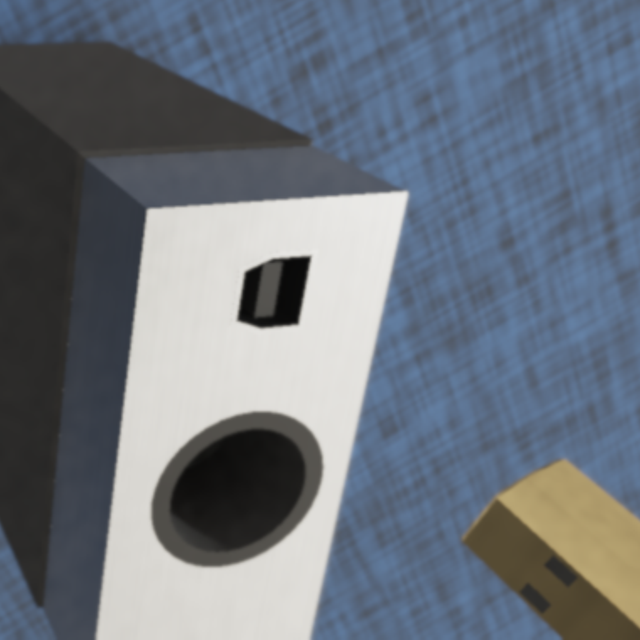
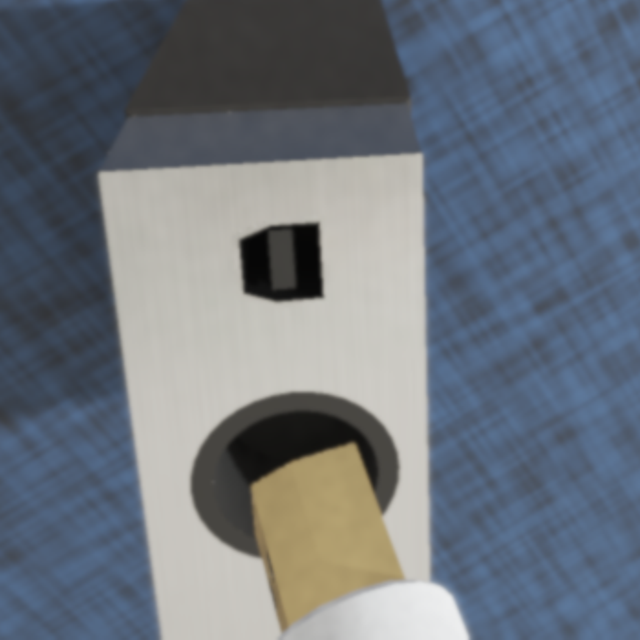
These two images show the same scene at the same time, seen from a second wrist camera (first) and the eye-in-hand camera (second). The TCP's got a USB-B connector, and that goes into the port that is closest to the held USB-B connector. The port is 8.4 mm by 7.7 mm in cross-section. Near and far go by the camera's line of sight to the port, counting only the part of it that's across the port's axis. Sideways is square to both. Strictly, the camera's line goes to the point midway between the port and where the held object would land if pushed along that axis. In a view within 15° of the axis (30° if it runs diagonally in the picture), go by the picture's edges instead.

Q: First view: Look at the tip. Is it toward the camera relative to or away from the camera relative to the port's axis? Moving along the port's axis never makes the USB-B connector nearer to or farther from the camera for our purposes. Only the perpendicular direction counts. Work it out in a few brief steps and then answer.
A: The first view: tip at (506, 502), port at (272, 293)
The second view: tip at (304, 490), port at (281, 263)
Let g be the gap along the axis, d the offset away from the first view's camera, and s the offset downward in the first view
s ≈ 1.6 mm
In the first view it looks 22.4 mm out along the axis: 0.69 g + 0.72 d - 0.01 s = 22.4
In the second view it looks 2.5 mm across the axis (right is positive): 0.85 d - 0.52 s = 2.5
Solving: g = 28.4 mm, d = 3.9 mm
Answer: Away

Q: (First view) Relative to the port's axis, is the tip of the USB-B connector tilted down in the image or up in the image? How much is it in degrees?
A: Up, 4°

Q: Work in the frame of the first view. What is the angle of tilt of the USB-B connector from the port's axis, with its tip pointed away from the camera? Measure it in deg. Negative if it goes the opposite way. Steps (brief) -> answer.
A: If it were straight, the USB-B connector would be seen about 59° from end-on
It's seen about 80° from end-on
Its tail end leans 80 - 59 = 21° away from the camera, so its tip points toward the camera
Answer: -21
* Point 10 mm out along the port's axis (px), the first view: (335, 342)
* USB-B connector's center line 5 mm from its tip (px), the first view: (568, 559)
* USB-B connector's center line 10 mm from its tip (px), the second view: (344, 620)
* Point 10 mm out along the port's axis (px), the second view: (278, 316)
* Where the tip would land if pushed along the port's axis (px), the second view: (306, 295)
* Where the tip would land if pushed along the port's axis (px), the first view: (285, 322)

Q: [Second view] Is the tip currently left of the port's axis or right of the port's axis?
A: Right

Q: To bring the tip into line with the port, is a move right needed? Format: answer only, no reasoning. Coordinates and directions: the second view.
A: No
